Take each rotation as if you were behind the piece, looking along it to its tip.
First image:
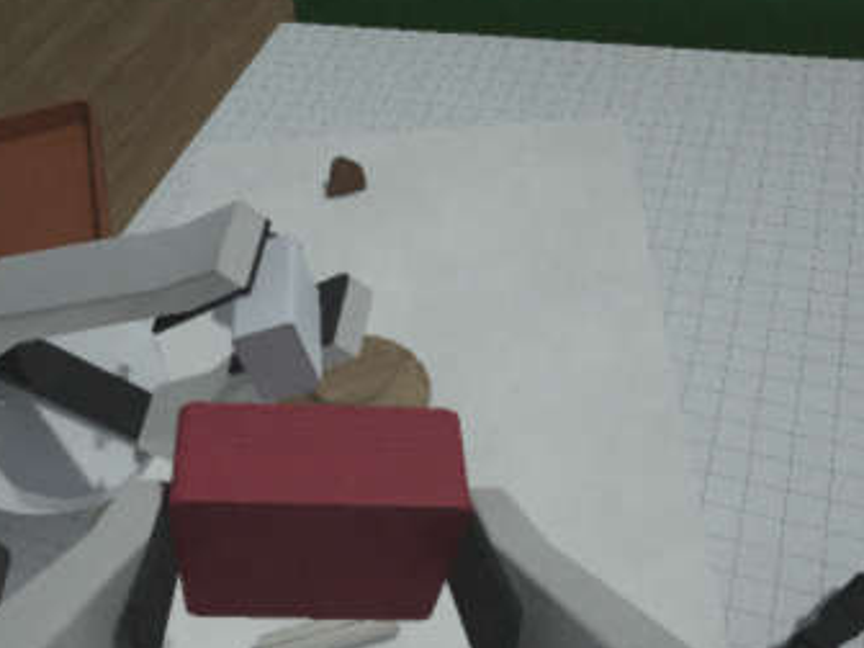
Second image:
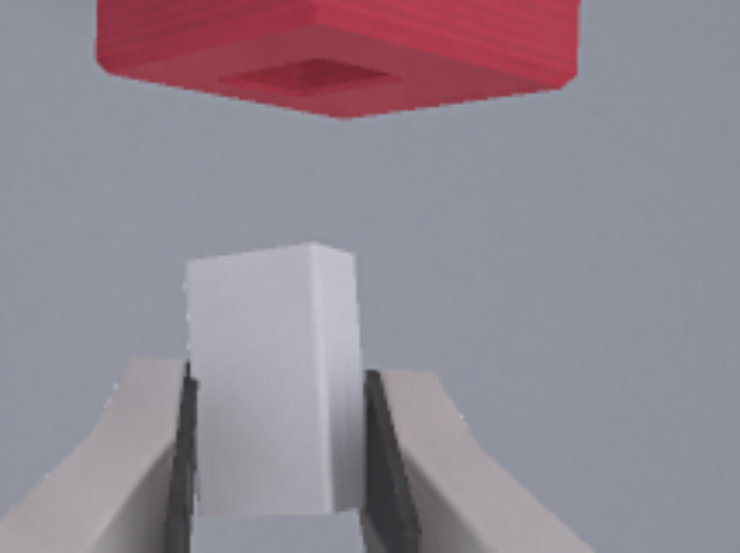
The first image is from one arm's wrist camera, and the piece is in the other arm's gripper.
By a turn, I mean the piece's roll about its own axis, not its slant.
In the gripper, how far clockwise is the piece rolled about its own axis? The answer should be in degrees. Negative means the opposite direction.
-29
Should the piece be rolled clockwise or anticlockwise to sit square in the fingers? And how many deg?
Clockwise, 29°
